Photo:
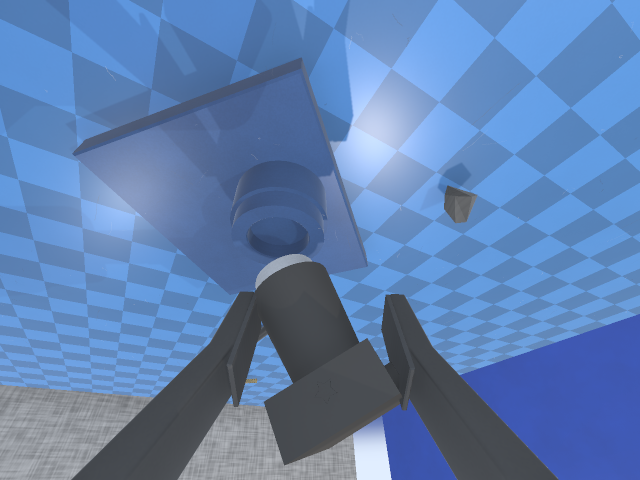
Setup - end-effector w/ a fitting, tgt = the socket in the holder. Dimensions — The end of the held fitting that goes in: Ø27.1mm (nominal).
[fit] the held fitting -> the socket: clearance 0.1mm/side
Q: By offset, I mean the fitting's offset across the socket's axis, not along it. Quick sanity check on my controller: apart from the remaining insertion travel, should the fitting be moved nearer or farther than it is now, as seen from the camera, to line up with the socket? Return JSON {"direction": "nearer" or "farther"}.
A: {"direction": "nearer"}

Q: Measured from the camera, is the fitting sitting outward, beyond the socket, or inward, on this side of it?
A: Outward

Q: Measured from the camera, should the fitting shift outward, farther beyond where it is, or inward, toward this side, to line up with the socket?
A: Inward

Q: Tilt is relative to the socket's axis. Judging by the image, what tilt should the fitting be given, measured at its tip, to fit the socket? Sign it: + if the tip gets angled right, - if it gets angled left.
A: 24.2°

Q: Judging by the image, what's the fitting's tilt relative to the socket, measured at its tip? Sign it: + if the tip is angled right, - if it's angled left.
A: -24.2°

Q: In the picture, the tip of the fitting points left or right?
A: left

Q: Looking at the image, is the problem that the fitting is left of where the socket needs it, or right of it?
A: It's right of it.
